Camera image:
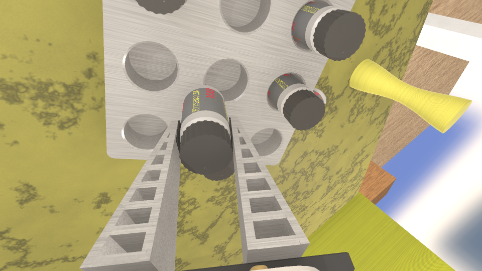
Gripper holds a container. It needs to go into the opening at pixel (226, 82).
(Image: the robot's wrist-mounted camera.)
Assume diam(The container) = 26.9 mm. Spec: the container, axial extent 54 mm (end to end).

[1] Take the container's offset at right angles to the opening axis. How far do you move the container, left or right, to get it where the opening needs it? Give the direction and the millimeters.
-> 19.6 mm right

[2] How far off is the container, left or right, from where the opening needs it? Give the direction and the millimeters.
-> 19.6 mm left

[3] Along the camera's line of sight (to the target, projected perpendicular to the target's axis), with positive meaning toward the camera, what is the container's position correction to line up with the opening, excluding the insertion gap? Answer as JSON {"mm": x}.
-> {"mm": 2.6}

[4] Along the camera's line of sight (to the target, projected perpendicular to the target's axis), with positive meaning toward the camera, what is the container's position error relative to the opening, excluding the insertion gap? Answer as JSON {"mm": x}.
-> {"mm": -2.6}

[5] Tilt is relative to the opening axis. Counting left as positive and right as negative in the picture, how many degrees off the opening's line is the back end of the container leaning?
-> 6.2°

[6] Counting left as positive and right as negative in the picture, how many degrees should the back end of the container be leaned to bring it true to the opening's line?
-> -6.2°

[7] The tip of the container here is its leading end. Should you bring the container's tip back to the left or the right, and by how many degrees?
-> The left, 6.2°
